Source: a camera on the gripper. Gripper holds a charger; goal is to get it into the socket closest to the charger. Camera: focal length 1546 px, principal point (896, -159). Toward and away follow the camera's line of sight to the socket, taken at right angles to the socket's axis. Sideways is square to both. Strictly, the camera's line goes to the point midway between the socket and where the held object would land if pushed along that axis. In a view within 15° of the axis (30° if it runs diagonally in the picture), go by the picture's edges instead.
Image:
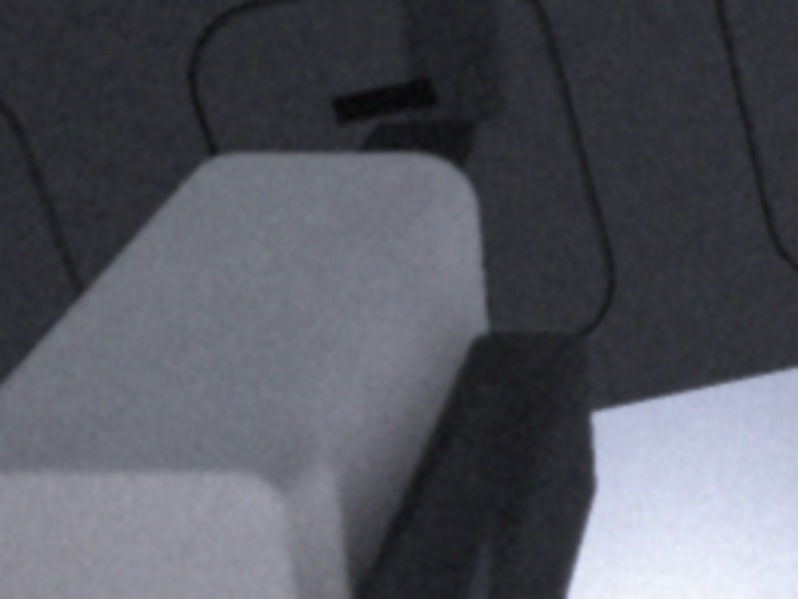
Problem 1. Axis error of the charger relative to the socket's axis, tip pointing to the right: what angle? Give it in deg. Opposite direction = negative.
5
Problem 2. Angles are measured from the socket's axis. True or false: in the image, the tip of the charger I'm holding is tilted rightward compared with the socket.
True
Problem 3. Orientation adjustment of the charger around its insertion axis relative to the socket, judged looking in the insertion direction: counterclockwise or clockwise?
counterclockwise
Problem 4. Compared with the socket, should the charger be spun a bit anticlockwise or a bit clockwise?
anticlockwise
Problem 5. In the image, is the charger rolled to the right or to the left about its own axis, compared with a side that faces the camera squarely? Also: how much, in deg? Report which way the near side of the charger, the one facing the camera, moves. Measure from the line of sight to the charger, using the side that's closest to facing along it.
left, 30°
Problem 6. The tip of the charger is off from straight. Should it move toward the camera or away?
away
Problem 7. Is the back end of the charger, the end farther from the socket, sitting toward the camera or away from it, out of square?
Away from it
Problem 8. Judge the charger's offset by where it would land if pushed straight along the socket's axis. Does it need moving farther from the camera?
Yes.
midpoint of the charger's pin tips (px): (437, 217)
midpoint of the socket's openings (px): (408, 183)
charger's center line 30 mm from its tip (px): (256, 539)
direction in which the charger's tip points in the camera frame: [0.00, -0.28, 0.96]
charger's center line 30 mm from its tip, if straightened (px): (316, 527)
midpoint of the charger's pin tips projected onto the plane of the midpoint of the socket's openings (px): (453, 174)
